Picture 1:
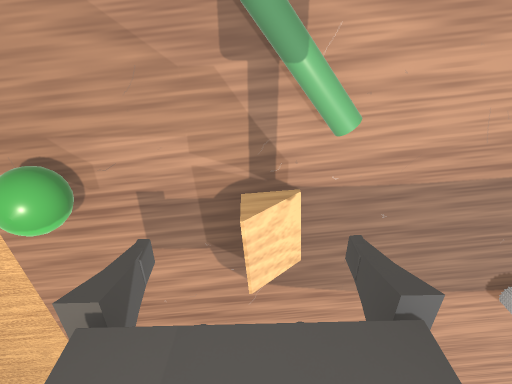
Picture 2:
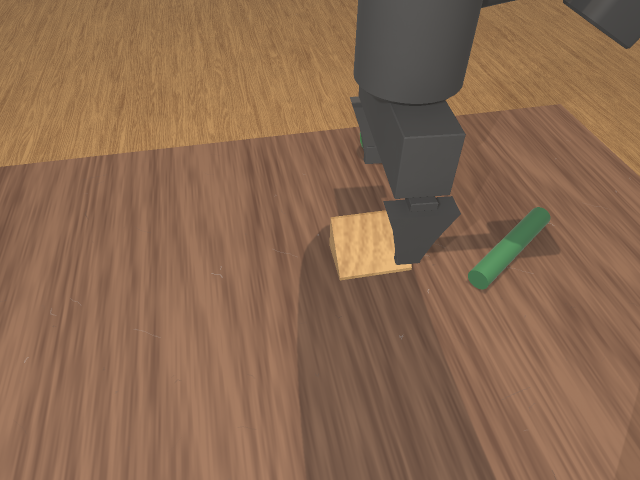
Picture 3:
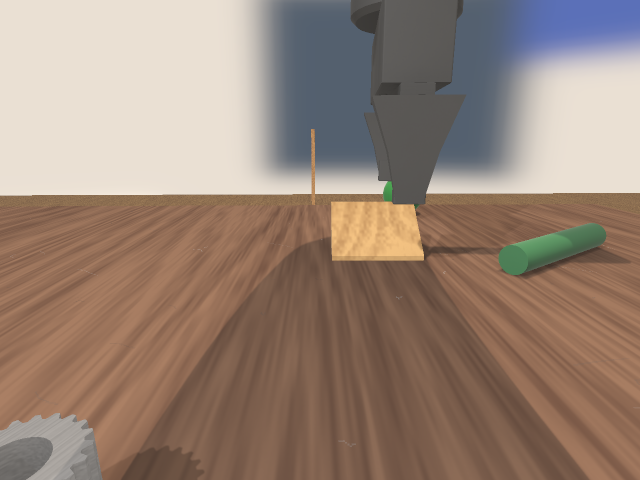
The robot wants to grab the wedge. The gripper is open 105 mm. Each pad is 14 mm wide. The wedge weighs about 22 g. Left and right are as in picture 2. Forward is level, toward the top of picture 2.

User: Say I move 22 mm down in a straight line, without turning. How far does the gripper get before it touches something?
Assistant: All the way
